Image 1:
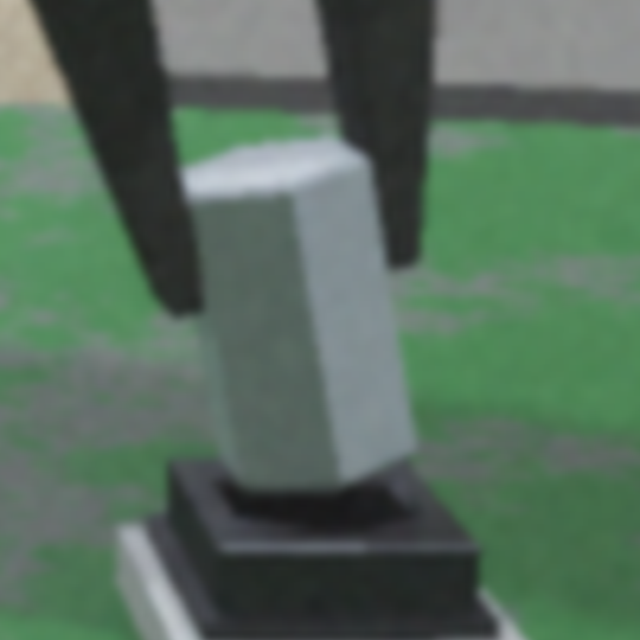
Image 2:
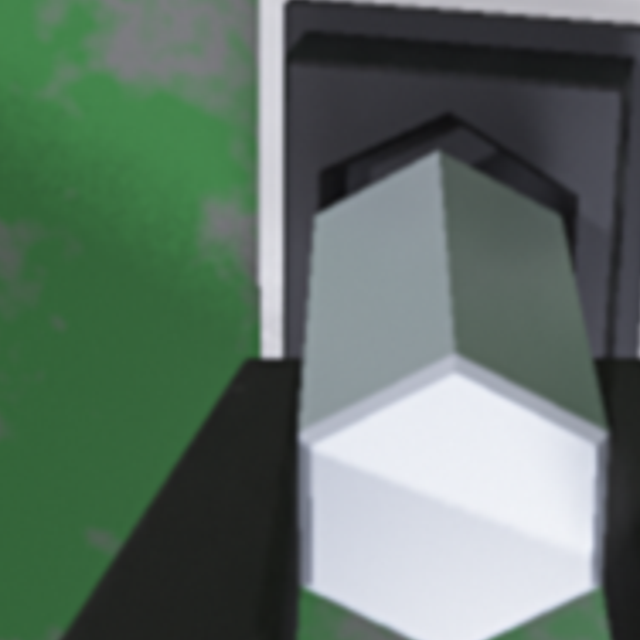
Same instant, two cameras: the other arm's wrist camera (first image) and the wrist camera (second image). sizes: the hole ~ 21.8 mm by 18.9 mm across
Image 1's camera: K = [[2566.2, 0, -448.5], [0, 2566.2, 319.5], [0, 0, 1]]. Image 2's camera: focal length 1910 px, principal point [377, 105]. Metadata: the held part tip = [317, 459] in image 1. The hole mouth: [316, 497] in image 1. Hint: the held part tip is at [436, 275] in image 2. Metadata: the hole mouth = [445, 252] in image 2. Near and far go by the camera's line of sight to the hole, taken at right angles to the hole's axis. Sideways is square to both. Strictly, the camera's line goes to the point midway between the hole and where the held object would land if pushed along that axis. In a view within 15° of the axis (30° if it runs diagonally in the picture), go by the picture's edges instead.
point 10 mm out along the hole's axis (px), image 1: [321, 409]
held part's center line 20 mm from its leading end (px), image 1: [286, 285]
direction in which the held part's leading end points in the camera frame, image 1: [0.23, 0.94, 0.23]
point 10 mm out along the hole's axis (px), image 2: [421, 305]
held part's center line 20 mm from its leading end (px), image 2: [445, 405]
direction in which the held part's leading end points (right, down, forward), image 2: [0.00, -0.35, 0.94]
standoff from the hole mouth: 4.3 mm
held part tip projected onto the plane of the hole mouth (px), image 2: [446, 253]
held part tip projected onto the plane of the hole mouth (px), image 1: [315, 497]
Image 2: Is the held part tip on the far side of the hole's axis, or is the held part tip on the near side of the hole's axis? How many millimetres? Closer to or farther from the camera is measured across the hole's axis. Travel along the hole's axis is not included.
0.1 mm to the far side
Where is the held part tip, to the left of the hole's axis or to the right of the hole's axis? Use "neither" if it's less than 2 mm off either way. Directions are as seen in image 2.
neither
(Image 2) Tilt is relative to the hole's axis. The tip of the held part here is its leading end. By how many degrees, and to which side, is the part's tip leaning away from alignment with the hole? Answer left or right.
12 degrees, left
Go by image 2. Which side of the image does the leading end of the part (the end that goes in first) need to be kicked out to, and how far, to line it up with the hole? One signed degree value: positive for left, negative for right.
-12°
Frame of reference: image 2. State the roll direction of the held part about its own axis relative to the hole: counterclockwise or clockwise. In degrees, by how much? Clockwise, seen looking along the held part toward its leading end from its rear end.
1 degree counterclockwise
